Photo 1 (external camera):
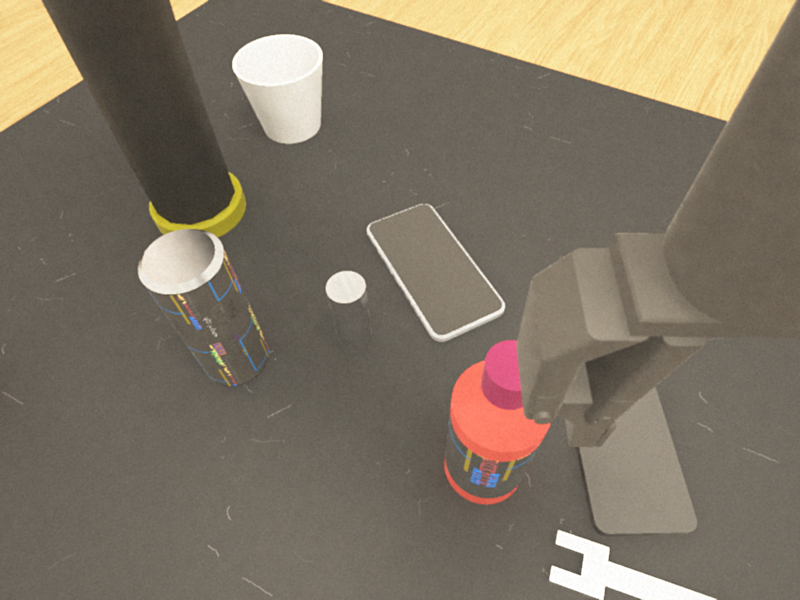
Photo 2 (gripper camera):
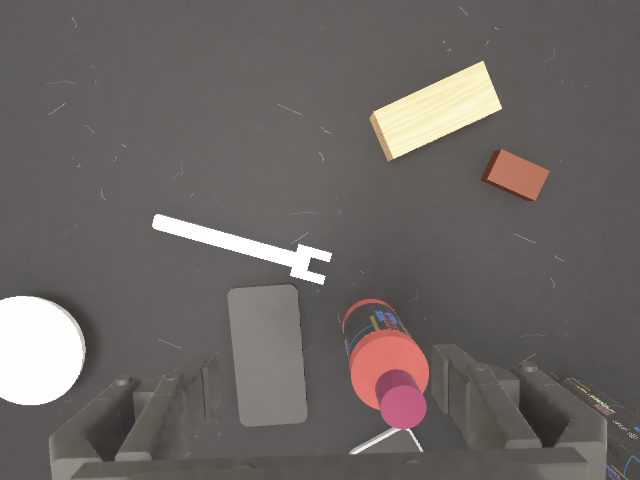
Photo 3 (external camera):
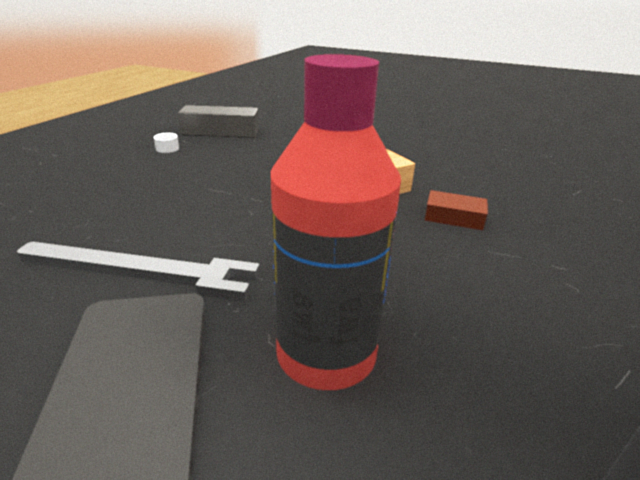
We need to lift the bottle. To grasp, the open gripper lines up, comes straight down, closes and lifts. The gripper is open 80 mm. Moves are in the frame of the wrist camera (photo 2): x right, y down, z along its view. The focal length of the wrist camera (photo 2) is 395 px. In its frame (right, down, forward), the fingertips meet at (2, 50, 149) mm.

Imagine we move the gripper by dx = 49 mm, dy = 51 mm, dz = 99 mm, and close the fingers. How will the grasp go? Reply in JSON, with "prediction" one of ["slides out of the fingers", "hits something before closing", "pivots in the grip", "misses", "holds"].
{"prediction": "holds"}
